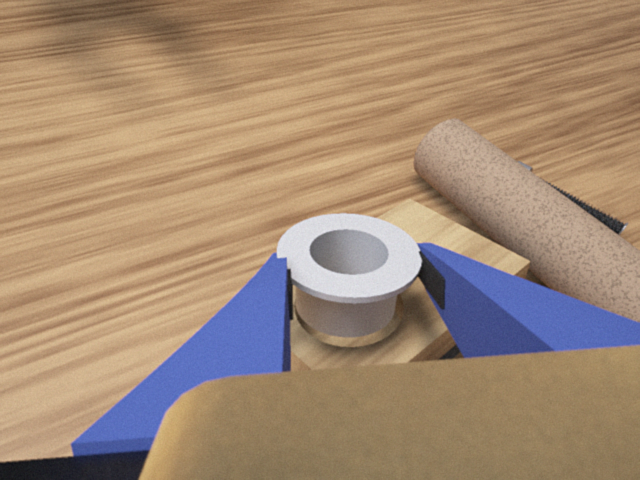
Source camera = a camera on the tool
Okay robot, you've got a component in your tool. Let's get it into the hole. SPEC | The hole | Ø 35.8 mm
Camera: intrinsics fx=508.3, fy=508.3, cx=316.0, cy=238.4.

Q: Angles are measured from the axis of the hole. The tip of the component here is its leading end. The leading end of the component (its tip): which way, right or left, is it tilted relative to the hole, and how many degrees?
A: Left, 3.1°

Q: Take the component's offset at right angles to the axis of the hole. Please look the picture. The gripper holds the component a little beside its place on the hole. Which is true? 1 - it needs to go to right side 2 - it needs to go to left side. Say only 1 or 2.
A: 1

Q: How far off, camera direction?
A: 7.1 mm too close to the camera.

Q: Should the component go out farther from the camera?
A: Yes

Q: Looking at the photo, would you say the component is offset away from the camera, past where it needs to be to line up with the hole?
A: No

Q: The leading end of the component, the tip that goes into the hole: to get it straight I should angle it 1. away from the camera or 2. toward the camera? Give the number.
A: 1

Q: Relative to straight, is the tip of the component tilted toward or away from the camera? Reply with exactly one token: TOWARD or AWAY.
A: TOWARD

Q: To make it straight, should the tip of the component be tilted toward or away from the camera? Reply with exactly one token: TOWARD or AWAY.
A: AWAY
